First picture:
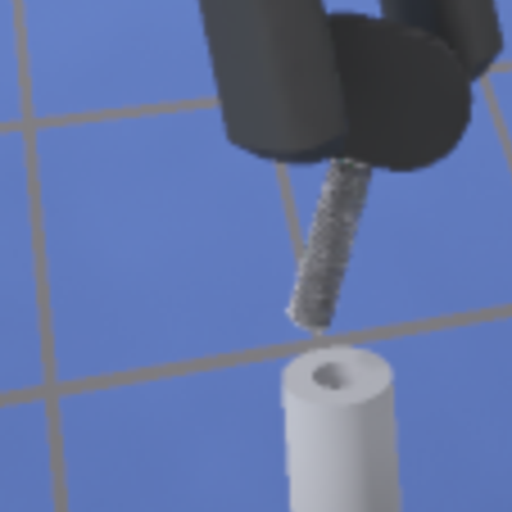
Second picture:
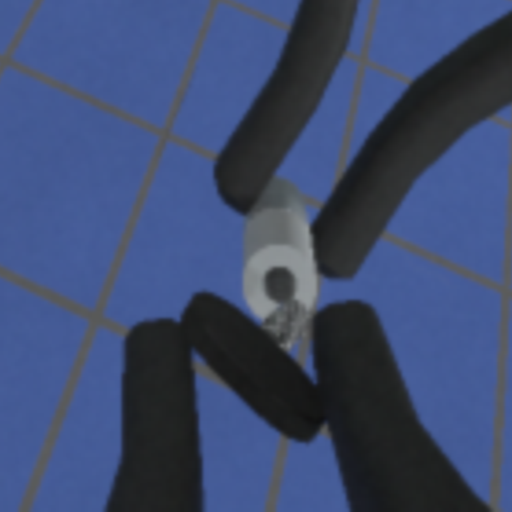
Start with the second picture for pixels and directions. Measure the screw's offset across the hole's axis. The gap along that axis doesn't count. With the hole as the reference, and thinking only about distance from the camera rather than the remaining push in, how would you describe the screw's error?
Further from the camera than the target
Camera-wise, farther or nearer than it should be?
Farther
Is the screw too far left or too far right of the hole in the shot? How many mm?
Right, 1.4 mm
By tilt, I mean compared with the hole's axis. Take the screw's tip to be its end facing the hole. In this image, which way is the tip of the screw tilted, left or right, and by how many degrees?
Right, 13 degrees
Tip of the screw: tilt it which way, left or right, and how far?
13° to the left
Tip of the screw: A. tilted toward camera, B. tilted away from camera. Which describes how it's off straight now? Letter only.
B
